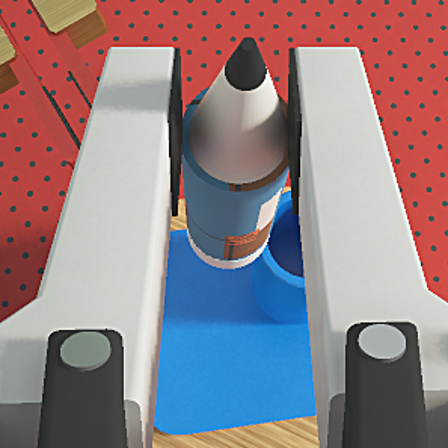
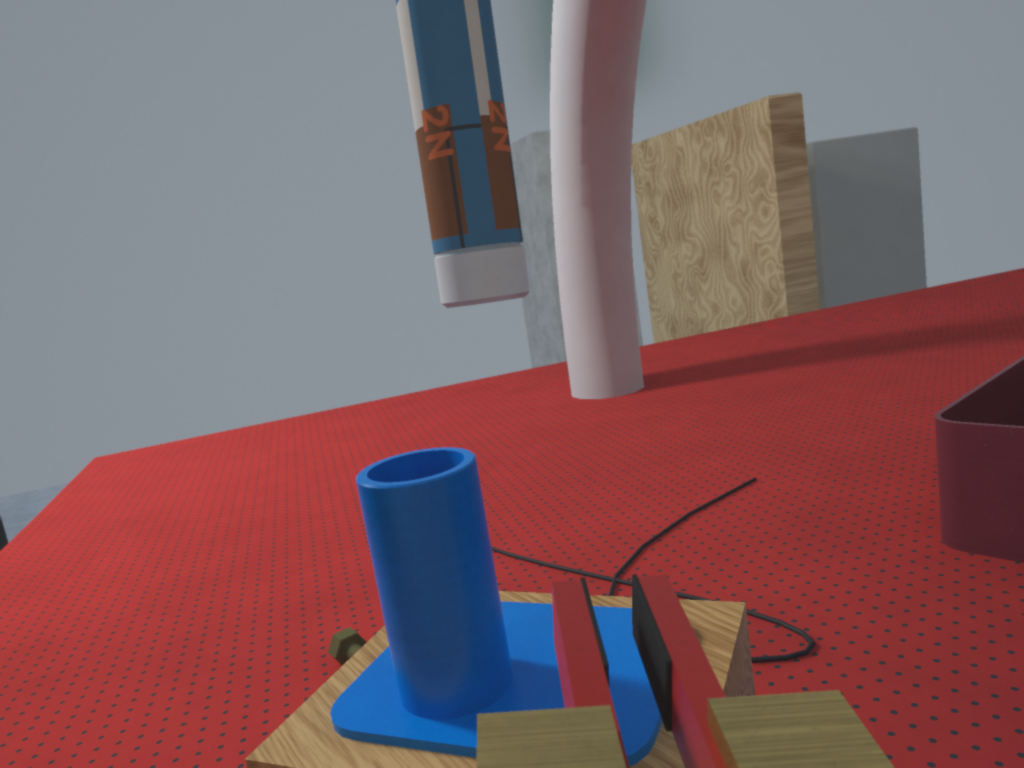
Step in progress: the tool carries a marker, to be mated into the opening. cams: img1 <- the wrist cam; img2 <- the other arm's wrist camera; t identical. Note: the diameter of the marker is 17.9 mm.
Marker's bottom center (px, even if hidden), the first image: (228, 228)
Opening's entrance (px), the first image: (308, 236)
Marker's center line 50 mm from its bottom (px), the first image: (235, 169)
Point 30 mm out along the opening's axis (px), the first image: (319, 202)
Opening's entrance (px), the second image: (415, 465)
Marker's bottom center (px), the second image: (486, 302)
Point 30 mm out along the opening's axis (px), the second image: (390, 327)
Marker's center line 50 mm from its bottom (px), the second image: (449, 42)
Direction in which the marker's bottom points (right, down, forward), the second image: [0.14, 0.98, 0.13]
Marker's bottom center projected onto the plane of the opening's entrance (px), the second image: (511, 456)
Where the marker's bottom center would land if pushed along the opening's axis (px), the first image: (227, 262)
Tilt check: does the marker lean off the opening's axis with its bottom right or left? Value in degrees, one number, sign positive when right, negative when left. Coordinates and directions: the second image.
-1
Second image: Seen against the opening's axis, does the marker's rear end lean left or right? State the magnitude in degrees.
Right, 1 deg
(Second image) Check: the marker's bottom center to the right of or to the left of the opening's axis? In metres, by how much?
Right, 0.020 m
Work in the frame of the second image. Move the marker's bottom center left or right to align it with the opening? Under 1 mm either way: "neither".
Left
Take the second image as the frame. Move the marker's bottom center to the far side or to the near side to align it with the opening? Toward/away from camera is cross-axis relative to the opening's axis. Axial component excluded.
Far side
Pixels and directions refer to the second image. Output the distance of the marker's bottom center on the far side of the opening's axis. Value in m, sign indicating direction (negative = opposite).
-0.007
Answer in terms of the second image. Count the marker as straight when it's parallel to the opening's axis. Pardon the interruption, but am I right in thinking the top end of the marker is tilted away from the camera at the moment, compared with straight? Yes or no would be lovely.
Yes
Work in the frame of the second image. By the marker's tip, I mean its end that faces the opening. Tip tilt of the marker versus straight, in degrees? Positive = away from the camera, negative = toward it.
-3°
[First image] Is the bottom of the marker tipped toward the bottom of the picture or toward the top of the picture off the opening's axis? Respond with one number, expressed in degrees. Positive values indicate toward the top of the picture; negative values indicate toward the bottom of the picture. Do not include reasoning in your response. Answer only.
3
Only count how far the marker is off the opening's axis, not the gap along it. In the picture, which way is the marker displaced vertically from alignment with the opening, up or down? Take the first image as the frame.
Down
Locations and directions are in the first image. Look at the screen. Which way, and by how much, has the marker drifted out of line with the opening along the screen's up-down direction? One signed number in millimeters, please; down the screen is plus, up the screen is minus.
+7 mm
